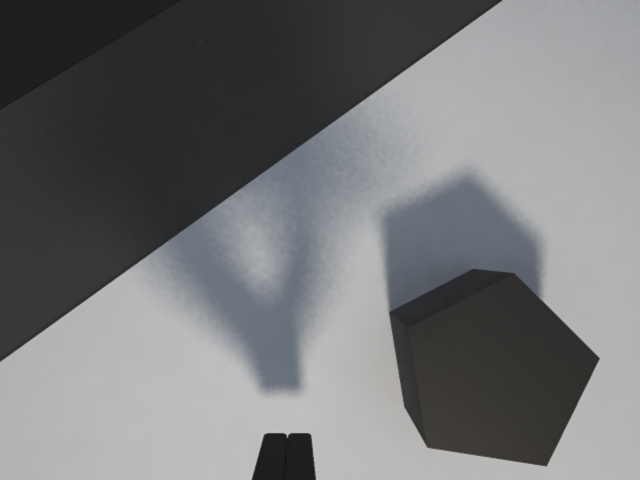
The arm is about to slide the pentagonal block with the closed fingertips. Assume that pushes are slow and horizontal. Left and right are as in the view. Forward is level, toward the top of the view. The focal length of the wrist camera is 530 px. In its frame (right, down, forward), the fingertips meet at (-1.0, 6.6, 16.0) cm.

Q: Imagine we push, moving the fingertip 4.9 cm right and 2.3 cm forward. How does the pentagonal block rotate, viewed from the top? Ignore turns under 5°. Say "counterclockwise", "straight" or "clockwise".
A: straight
